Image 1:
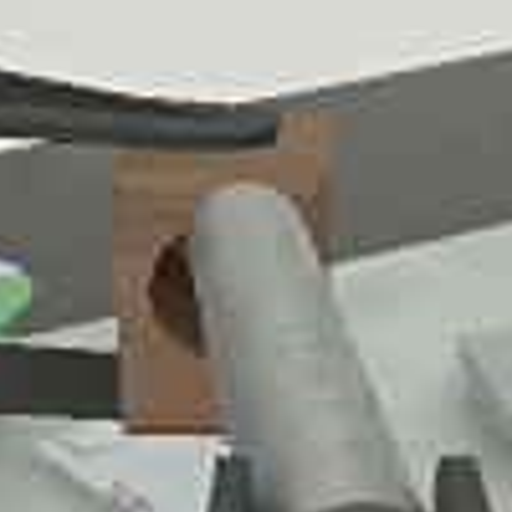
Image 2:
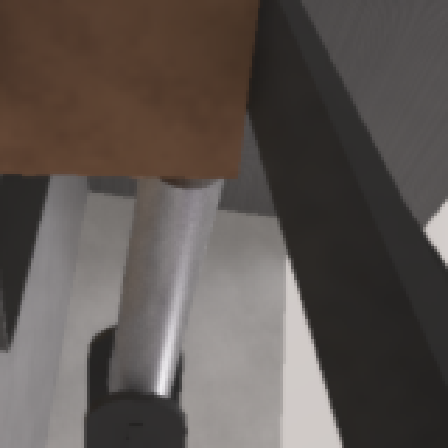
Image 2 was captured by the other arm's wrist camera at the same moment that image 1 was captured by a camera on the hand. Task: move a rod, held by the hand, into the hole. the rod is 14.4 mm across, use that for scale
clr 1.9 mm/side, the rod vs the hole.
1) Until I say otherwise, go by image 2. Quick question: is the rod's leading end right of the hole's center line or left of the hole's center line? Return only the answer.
Right

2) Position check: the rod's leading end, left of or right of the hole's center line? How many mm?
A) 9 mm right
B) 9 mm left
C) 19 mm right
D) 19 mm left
A

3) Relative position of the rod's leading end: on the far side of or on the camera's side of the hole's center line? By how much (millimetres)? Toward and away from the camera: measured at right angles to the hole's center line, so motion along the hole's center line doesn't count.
4 mm to the far side

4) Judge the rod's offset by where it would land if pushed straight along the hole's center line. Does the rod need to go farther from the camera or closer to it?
Closer to the camera, by 4 mm.

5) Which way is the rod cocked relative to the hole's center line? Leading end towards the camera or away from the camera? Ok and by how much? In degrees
8° towards

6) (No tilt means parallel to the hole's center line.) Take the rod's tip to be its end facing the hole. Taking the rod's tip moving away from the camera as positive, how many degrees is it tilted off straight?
-8°
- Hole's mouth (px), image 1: [220, 293]
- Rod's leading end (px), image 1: [246, 241]
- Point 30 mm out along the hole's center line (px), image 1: [207, 370]
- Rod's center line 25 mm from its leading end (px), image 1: [270, 317]
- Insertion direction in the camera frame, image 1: [-0.01, -0.45, 0.90]
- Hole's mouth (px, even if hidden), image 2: [131, 124]
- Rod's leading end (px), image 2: [185, 154]
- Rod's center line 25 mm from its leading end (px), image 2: [168, 240]
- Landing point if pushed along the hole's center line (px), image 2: [188, 110]
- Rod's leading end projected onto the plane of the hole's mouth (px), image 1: [248, 222]

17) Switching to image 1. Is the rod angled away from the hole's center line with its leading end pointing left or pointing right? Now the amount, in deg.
8° left

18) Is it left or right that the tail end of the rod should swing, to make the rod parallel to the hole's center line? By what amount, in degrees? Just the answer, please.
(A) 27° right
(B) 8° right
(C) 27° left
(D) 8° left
D
